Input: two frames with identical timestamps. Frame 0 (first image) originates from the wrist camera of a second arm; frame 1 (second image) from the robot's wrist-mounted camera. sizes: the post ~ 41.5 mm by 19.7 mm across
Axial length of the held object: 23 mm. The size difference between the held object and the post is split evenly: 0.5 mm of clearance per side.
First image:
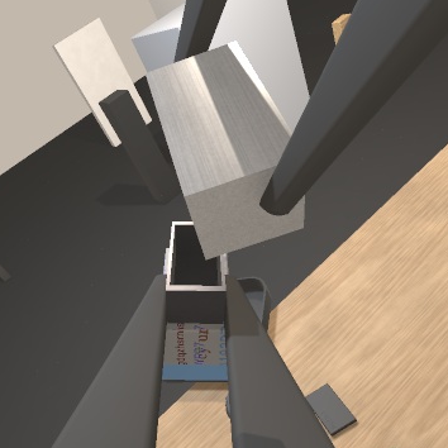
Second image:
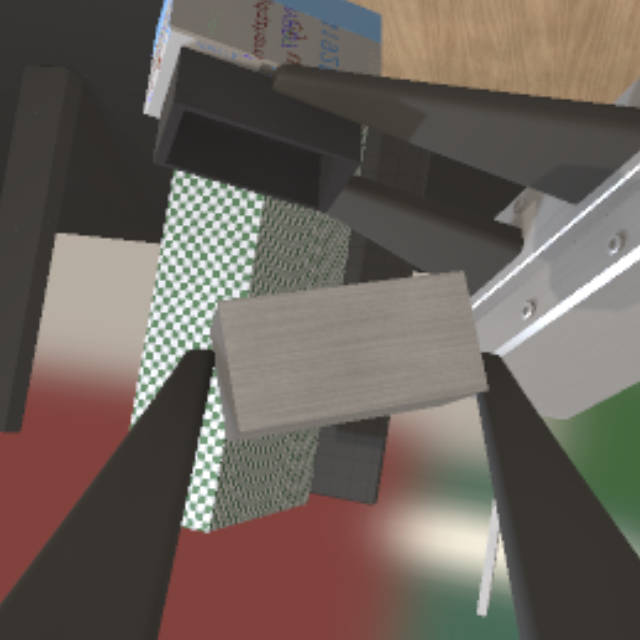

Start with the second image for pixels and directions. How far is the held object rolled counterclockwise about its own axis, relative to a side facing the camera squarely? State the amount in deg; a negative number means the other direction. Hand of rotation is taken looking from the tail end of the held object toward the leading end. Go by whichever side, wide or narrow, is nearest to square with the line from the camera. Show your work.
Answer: Across its leading end, its midline runs from (213, 316) to (440, 287)
Square to the camera, that would run from (215, 323) to (447, 280)
So it's rolled about 15° clockwise
Answer: -15
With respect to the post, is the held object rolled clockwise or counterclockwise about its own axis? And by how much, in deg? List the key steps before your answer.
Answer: Across its leading end, its midline runs from (213, 316) to (440, 287)
Matched to the post, that would run from (217, 310) to (429, 294)
So it's rolled about 12° counterclockwise
Answer: counterclockwise, 12°
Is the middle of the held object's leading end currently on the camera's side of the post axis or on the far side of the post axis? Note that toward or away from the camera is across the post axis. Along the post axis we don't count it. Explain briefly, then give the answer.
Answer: The second image: leading end at (331, 301), post at (256, 162)
The first image: leading end at (227, 180), post at (196, 252)
Let g be the gap along the axis, d the offset away from the second image's camera, and s the offset to the right in the second image
s ≈ 16.9 mm
In the second image it looks 24.5 mm out along the axis: 0.76 g + 0.65 d - 0.04 s = 24.5
In the first image it looks 8.5 mm across the axis (right is positive): -0.95 d + 0.33 s = 8.5
Solving: g = 35.8 mm, d = -3.1 mm
Answer: camera's side
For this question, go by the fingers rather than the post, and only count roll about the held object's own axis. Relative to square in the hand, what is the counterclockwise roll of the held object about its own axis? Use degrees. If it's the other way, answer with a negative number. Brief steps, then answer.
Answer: Across its leading end, its midline runs from (213, 316) to (440, 287)
Square in the fingers, that would run from (214, 322) to (447, 280)
So it's rolled about 13° clockwise
Answer: -13
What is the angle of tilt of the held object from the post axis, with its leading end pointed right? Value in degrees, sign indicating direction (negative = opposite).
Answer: -13
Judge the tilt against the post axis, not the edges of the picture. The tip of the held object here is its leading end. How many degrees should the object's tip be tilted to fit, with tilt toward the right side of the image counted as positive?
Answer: 13°
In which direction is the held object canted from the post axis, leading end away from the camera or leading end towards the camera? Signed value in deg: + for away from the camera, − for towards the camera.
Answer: -18
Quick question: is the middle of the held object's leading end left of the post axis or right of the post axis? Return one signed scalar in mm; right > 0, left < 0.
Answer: 16.9
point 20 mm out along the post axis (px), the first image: (196, 204)
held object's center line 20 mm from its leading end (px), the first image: (215, 119)
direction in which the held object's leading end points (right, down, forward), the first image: [0.21, 0.51, 0.83]
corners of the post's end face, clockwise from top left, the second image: (173, 101), (361, 162), (326, 213), (152, 163)
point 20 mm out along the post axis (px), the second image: (250, 237)
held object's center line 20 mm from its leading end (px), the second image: (349, 401)
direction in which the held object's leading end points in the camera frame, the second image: [-0.18, -0.98, 0.12]
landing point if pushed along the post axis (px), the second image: (334, 158)
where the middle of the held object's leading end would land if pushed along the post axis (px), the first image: (221, 279)
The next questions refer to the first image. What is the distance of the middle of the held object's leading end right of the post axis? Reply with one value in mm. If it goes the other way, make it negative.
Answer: 9.1
